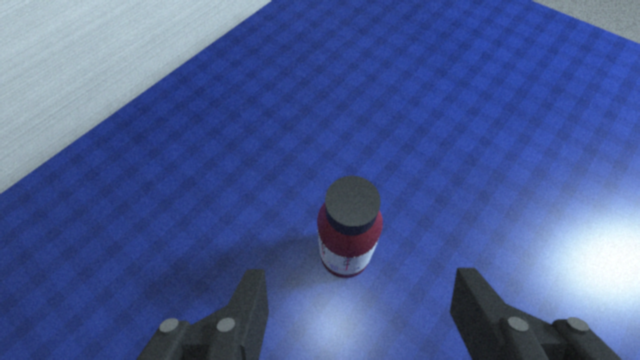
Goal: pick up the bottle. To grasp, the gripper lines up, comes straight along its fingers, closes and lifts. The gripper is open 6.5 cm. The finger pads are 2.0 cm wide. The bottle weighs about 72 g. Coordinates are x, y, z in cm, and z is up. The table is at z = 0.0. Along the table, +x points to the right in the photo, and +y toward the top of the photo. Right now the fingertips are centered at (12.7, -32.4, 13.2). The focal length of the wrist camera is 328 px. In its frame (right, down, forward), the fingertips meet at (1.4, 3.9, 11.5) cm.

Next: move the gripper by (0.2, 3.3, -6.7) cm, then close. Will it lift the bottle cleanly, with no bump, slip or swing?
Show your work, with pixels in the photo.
Open fingertips: (294, 251) and (406, 250)
Their height above the table: 6.5 cm
Way in: clear.
The fingers overlap it by 0.8 cm from their tips.
They meet a corner or a slope.
That's too steep for friction to hold.
Answer: No.

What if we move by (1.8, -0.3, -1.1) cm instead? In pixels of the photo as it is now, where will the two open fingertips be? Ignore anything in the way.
(318, 305) and (493, 304)

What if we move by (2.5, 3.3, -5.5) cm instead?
(335, 244) and (454, 243)

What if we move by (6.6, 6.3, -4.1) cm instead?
(409, 184) and (530, 182)

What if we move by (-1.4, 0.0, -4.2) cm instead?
(252, 306) and (392, 306)
